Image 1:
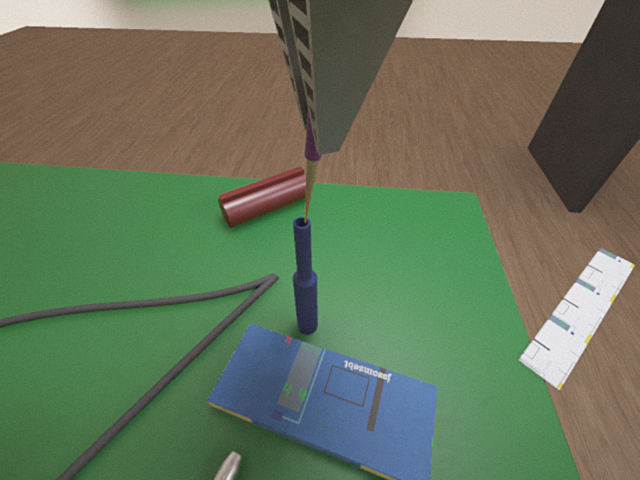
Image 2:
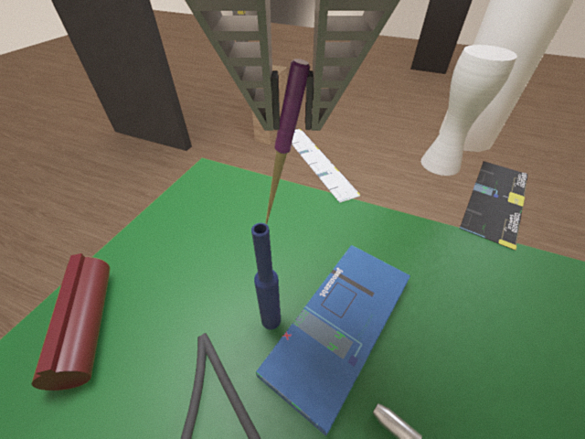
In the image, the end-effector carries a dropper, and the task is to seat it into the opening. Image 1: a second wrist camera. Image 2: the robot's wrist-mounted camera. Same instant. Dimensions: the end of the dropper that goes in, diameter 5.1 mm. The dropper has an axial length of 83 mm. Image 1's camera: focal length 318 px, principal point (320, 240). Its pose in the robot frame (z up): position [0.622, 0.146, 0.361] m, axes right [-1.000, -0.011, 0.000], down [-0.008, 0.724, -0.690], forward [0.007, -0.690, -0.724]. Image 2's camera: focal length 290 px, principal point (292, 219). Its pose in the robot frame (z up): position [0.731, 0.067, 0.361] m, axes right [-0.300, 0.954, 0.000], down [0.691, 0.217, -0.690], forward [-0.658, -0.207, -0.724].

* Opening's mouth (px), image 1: (301, 222)
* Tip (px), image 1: (305, 221)
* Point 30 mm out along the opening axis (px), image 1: (299, 177)
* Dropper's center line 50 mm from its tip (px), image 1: (313, 150)
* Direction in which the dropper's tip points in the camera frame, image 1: [-0.10, 0.54, 0.84]
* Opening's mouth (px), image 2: (260, 228)
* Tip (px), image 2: (266, 223)
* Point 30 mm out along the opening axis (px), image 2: (255, 187)
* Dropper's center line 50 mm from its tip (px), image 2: (283, 143)
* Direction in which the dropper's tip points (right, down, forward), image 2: [-0.21, 0.71, 0.68]
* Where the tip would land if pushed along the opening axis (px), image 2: (266, 227)
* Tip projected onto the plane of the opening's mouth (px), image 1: (305, 226)

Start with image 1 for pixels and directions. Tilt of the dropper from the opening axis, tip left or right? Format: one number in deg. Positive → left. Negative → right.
+5

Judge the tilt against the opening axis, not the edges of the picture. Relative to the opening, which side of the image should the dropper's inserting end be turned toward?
Right

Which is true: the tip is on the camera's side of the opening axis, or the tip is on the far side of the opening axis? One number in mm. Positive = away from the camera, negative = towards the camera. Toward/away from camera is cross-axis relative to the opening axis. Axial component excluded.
-3

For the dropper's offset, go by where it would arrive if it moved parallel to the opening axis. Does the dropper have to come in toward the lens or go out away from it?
out

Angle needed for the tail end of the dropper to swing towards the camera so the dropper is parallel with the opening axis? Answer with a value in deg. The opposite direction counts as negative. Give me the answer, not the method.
-11

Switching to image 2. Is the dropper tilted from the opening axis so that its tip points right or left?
Left

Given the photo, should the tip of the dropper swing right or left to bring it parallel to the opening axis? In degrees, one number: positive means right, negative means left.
+12
